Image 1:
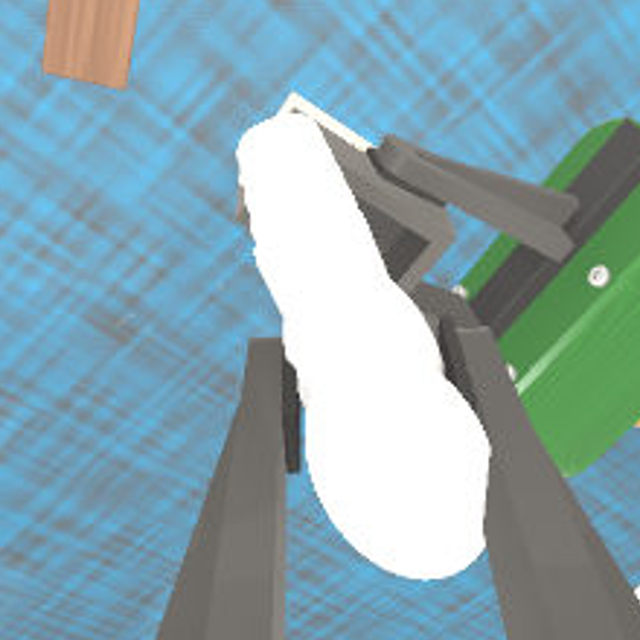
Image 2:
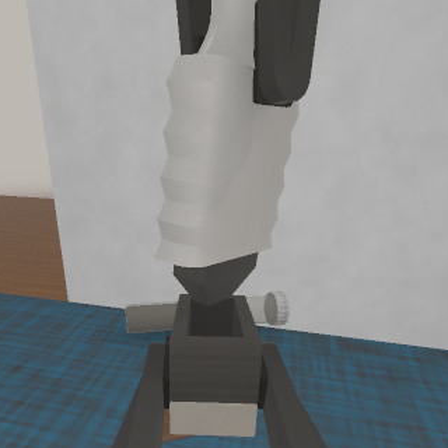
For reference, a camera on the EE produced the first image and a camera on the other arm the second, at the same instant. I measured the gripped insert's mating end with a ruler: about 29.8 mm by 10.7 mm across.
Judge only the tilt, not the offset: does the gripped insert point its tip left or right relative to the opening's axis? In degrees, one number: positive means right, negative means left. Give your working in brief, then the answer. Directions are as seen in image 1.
Tip at (309,208)
50 mm back along its center line: (357,341)
If it were straight, that would be at (322,358)
The difference has a component of 37.7 px right
At about 6.89 px/mm, that's 37.7 / 6.89 = 5.5 mm
Its rear end leans asin(5.5 / 50) = 6° that way, so its tip points left
=> -6
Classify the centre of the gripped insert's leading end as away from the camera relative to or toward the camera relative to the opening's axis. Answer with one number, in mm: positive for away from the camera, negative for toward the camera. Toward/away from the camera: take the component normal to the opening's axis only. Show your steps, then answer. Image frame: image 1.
Image 1: tip at (309,208), opening at (348,228)
Image 2: tip at (213,299), opening at (213,314)
Let g be the gap along the axis, d the offset away from image 1's camera, and s the offset to the right in image 1
s ≈ -7.2 mm
In image 1 it looks -5.3 mm out along the axis: 0.46 g + 0.89 d + 0.04 s = -5.3
In image 2 it looks 4.8 mm out along the axis: 0.94 g - 0.23 d - 0.24 s = 4.8
Solving: g = 1.7 mm, d = -6.5 mm
=> -6.5
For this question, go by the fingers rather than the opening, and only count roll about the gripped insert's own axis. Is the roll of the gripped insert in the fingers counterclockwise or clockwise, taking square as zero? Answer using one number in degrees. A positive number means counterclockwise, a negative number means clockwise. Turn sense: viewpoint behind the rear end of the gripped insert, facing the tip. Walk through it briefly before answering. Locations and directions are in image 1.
Across its tip, its midline runs from (298,213) to (320,204)
Square in the fingers, that would run from (297,209) to (321,207)
So it's rolled about 20° counterclockwise
=> 20
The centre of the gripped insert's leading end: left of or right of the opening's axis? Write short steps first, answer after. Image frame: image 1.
Tip at (309,208), opening at (348,228)
Gap along the axis ≈ 1.7 mm
Pushed straight in, it lands at (309,205)
Its miss has a component of 35.3 px left
Scale that way ≈ 4.88 px/mm
Offset = 35.3 / 4.88 = 7.2 mm
=> Left
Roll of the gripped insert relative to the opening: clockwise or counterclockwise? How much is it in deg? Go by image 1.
Clockwise, 34°
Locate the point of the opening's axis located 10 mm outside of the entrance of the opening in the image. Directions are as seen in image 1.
(352,252)
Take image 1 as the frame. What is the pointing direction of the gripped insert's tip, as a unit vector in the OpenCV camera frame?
[-0.17, -0.48, 0.86]
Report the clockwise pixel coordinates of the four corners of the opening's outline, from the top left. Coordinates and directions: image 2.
(191,297), (234,298), (244,337), (186,336)
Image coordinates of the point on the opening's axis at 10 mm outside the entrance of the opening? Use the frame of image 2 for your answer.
(214,280)
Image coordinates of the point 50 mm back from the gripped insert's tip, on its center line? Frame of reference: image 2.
(239,117)
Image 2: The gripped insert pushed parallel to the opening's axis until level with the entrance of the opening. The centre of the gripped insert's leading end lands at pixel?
(213,304)
